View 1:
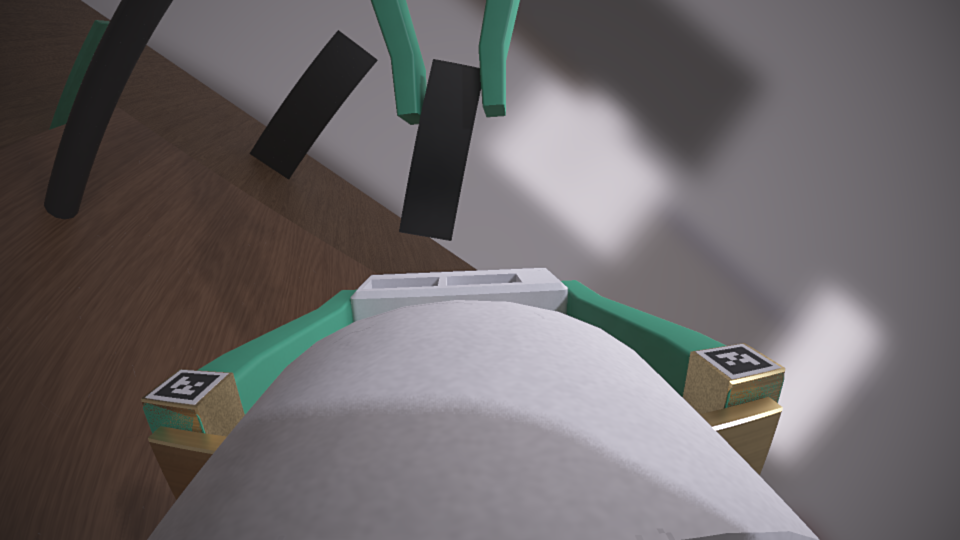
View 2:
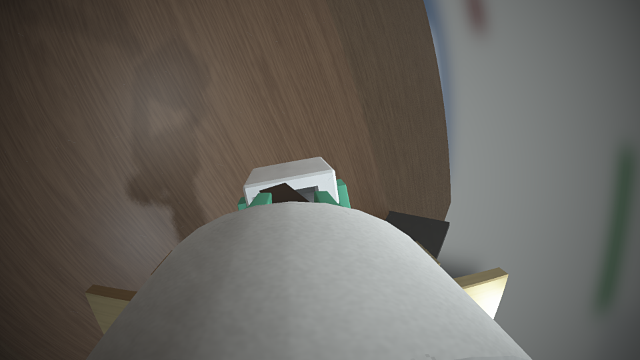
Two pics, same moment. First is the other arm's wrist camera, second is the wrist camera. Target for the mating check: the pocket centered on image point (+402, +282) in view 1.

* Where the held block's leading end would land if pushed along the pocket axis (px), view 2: [274, 186]
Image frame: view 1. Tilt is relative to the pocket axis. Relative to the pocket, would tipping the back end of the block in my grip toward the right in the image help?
No
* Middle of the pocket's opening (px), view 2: [267, 203]
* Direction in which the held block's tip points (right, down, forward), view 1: [-0.19, 0.97, 0.17]
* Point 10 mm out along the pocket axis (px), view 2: [266, 207]
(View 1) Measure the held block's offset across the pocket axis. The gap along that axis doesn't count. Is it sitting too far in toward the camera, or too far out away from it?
Too far out away from it
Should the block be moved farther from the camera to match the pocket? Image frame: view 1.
No
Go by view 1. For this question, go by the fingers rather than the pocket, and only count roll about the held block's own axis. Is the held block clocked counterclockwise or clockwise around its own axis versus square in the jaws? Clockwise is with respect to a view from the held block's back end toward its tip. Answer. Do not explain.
Counterclockwise
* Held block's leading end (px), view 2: [273, 192]
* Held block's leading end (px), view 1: [425, 235]
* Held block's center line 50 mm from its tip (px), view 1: [446, 123]
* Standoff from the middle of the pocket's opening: 17 mm
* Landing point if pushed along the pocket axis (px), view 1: [427, 274]
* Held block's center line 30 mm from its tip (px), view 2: [281, 201]
